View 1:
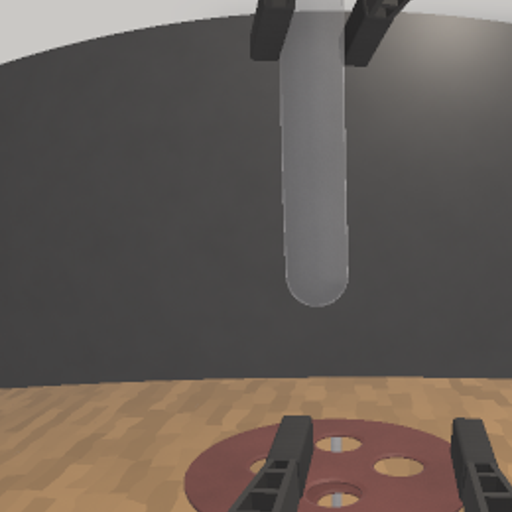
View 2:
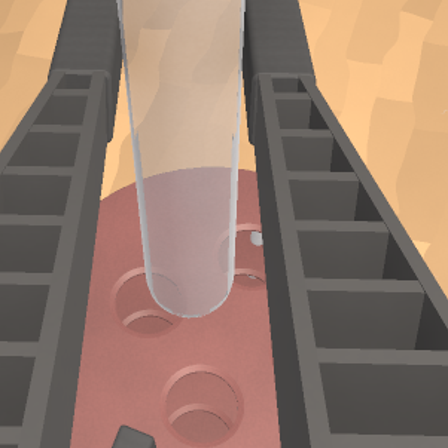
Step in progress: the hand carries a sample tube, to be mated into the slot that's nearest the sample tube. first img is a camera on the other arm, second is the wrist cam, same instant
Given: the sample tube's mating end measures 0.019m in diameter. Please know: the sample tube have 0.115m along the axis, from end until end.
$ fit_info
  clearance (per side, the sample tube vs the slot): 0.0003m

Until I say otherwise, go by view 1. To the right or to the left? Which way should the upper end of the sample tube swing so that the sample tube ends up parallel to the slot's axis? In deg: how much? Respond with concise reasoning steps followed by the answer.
Tip at [318, 305]
50 mm back along its center line: [313, 145]
If it were straight, that would be at [318, 145]
The difference has a component of 5.1 px to the left
At about 3.36 px/mm, that's 5.1 / 3.36 = 1.5 mm
Its upper end leans asin(1.5 / 50) = 2° that way, so its tip points to the right
Answer: Right, 2°
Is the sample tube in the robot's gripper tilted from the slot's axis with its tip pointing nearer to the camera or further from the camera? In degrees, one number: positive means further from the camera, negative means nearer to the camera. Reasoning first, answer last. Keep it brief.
If it were straight, the sample tube would be seen about 83° from end-on
It's seen about 83° from end-on
Its upper end leans 83 - 83 = 0°
Answer: 0
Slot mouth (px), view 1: [333, 491]
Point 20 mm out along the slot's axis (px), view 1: [332, 437]
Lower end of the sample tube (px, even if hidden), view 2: [190, 292]
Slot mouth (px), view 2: [201, 405]
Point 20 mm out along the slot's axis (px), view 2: [203, 374]
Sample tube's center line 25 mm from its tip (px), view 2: [188, 235]
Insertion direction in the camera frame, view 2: [0.00, 0.66, 0.75]
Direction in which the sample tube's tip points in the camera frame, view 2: [0.03, 0.66, 0.75]
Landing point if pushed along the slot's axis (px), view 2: [186, 403]
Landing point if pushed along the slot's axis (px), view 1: [321, 493]
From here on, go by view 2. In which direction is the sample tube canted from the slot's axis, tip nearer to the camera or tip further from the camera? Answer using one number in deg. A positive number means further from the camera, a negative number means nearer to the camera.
0
